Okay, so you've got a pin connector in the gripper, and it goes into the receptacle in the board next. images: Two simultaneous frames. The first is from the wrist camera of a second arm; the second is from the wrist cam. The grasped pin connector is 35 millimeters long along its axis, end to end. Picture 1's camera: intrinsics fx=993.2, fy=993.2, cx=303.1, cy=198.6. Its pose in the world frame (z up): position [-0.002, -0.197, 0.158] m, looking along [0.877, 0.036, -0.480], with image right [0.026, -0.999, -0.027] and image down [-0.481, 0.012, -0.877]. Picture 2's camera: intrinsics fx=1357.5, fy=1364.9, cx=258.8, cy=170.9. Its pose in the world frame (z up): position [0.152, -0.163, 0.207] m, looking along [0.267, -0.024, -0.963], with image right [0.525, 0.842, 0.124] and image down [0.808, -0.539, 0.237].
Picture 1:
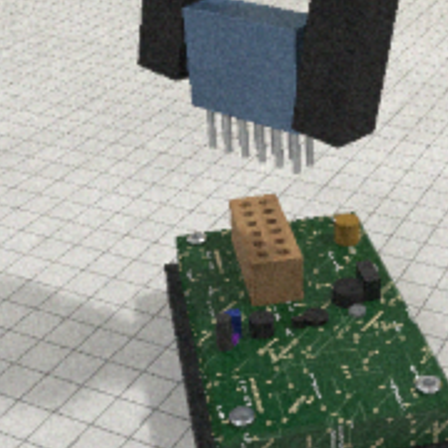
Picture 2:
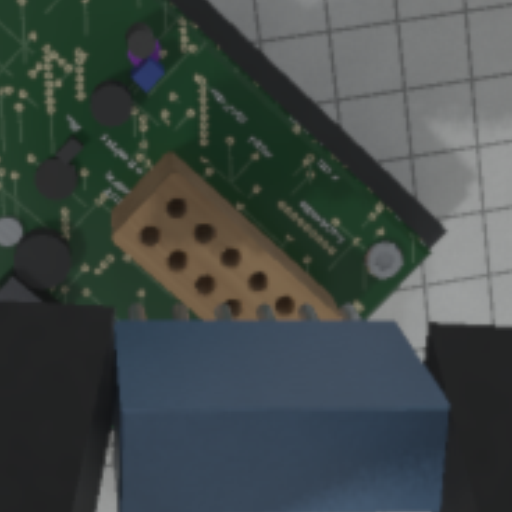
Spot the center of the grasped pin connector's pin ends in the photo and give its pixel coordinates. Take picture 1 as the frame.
(260, 154)
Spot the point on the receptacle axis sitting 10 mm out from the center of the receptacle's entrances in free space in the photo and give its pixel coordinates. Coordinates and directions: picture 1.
(261, 191)
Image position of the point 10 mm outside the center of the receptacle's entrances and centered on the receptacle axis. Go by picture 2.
(240, 308)
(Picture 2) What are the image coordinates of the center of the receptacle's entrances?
(232, 283)
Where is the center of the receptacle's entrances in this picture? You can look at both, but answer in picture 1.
(263, 226)
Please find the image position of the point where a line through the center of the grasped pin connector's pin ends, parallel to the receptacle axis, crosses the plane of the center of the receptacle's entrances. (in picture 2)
(225, 277)
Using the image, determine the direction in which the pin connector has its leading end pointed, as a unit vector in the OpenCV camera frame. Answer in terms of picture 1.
[0.03, 0.88, 0.47]
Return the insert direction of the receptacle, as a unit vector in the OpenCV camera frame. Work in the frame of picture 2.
[-0.12, -0.24, 0.96]
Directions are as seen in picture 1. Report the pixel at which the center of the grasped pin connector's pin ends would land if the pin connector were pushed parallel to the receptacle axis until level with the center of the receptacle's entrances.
(264, 229)
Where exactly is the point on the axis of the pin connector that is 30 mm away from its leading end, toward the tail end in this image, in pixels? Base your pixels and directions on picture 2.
(278, 439)
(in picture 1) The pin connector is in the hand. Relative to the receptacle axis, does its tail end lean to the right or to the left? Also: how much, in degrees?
0°
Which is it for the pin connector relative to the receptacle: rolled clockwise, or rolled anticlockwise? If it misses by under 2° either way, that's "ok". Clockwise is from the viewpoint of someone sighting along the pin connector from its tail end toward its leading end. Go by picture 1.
Anticlockwise
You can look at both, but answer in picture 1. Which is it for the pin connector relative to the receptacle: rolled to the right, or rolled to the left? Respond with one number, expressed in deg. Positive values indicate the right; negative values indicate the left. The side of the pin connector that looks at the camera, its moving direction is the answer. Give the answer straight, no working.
41
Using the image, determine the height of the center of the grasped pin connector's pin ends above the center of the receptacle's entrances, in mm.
20.5 mm
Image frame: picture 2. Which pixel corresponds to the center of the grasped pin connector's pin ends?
(242, 331)
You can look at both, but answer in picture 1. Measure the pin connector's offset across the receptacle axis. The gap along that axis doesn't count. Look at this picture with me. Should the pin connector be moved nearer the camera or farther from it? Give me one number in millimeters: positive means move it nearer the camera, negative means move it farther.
-1.3 mm
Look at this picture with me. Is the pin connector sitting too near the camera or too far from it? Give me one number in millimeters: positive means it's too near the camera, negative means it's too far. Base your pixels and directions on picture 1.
+1.3 mm
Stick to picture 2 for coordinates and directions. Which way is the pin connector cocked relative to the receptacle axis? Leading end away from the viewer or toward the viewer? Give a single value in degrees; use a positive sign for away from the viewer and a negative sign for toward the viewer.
0
